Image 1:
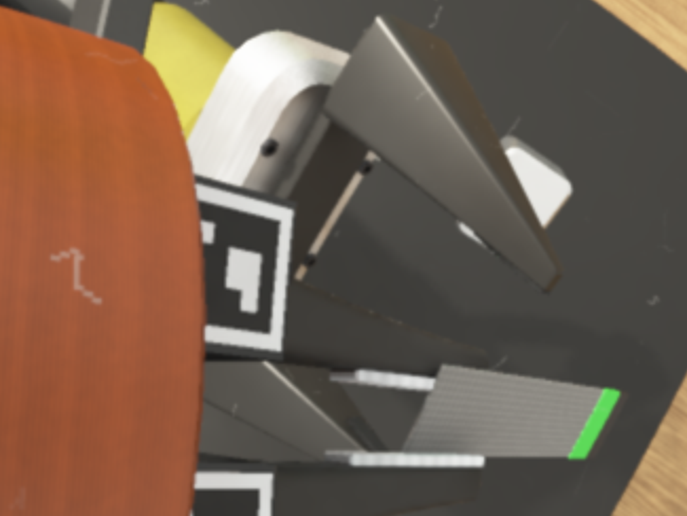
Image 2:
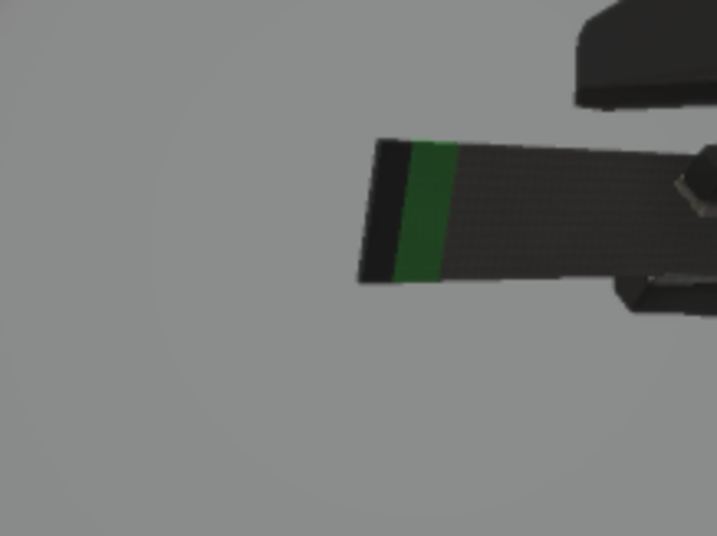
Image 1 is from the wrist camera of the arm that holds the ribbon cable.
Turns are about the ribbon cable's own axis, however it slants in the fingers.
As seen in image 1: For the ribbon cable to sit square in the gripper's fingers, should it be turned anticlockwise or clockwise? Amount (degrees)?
anticlockwise, 29°

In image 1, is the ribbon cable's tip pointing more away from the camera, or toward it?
away
